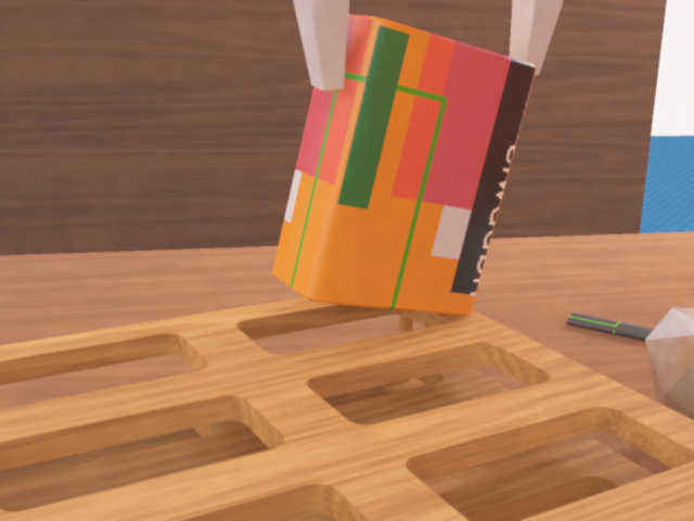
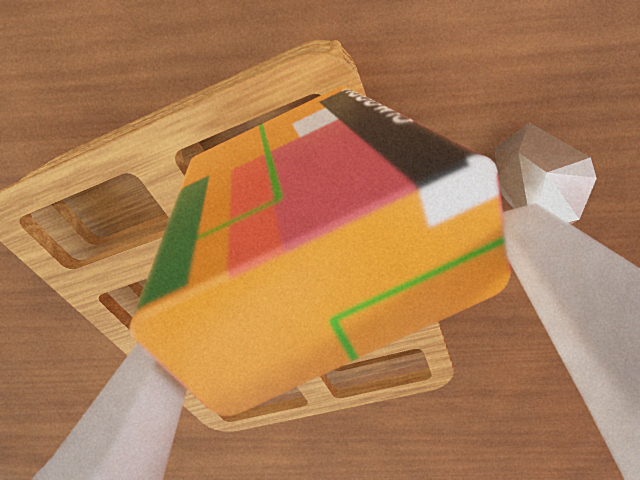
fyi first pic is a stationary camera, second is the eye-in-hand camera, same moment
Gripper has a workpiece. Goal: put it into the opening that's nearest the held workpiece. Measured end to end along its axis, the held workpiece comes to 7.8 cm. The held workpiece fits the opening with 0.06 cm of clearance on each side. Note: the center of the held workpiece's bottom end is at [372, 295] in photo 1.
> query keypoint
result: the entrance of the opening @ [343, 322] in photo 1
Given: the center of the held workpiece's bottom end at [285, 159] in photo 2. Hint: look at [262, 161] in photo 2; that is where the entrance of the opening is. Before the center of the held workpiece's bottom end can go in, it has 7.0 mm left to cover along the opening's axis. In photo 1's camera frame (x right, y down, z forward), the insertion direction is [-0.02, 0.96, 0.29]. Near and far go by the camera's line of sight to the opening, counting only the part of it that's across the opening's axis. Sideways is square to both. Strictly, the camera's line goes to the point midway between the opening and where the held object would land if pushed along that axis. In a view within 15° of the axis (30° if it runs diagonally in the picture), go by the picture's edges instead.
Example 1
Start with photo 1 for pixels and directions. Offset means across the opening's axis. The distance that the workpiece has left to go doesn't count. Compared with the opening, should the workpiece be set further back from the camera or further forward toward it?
Further forward
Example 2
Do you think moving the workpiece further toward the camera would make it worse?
No
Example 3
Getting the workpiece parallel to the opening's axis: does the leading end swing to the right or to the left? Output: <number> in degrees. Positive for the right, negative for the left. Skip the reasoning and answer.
12
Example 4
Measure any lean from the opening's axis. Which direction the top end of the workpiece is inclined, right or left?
It is inclined to the right.
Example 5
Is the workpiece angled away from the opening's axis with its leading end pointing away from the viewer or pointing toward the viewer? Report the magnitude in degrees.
6° toward
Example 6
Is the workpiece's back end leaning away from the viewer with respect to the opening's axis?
Yes
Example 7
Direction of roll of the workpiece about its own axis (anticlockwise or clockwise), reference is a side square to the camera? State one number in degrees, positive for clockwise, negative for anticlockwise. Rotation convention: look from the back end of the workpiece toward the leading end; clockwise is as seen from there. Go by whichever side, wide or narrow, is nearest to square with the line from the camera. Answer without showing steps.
-35
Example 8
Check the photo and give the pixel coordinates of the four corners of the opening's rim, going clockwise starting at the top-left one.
[230, 322], [400, 293], [453, 322], [272, 357]
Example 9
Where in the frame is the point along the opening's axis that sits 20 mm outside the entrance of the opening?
[344, 258]
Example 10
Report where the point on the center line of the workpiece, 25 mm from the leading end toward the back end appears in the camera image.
[392, 216]
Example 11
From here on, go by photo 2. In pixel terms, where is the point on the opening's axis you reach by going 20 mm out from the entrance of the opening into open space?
[252, 185]
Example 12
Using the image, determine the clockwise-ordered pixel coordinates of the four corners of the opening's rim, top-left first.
[169, 154], [323, 89], [353, 168], [213, 218]
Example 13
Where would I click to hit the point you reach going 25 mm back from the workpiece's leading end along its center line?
[295, 186]
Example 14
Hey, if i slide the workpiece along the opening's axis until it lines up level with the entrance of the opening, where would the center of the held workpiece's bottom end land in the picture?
[287, 152]
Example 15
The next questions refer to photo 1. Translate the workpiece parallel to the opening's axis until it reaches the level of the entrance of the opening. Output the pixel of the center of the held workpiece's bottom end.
[372, 317]
